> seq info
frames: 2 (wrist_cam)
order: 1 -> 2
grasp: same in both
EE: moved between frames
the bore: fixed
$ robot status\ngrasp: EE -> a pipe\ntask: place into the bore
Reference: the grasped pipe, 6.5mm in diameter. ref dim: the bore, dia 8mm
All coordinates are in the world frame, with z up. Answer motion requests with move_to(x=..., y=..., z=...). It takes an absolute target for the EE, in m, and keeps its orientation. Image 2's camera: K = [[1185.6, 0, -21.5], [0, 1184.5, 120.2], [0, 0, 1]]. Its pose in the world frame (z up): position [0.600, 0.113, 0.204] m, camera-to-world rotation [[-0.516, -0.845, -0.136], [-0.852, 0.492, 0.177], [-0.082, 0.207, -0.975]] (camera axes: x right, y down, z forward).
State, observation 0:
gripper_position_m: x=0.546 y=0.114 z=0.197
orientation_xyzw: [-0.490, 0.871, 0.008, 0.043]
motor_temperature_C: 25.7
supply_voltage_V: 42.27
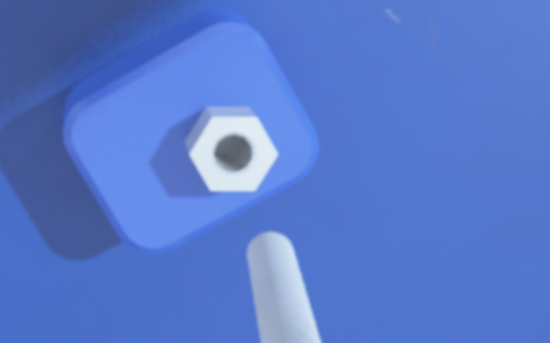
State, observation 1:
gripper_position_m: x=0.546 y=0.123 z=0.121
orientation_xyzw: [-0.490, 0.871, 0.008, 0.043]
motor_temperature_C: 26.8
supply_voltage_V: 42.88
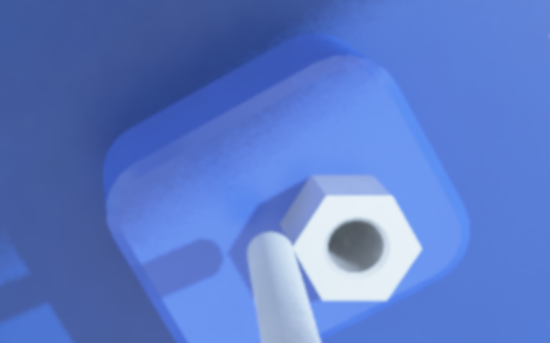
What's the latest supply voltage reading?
42.88 V
